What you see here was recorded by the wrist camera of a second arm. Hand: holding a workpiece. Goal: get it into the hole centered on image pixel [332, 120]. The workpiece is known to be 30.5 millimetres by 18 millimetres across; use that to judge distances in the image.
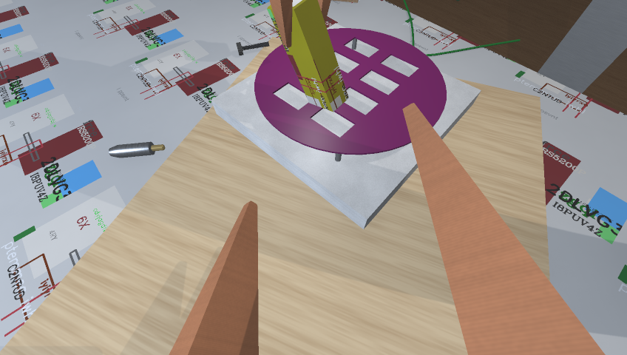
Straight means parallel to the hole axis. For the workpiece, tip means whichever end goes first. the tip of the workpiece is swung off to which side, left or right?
right
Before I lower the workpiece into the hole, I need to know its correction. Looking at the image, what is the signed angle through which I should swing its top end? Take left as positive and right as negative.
-20°
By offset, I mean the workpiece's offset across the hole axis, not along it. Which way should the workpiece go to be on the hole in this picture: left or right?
right
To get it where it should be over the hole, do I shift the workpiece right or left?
right
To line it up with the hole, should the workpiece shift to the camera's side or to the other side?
the camera's side
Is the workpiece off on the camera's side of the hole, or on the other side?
the other side
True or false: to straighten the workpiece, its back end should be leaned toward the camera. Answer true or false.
true
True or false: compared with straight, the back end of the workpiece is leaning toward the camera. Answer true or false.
false
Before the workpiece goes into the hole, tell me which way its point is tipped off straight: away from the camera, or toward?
Toward
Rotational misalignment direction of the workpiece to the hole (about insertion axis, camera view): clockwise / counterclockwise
clockwise
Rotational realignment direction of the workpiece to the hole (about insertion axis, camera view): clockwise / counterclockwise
counterclockwise
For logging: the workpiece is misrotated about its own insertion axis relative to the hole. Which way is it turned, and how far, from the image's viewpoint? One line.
clockwise 4 degrees
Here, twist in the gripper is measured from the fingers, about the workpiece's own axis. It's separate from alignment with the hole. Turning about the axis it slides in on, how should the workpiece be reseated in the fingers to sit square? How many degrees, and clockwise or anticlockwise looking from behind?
6 degrees clockwise
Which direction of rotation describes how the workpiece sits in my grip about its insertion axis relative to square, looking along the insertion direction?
Counterclockwise
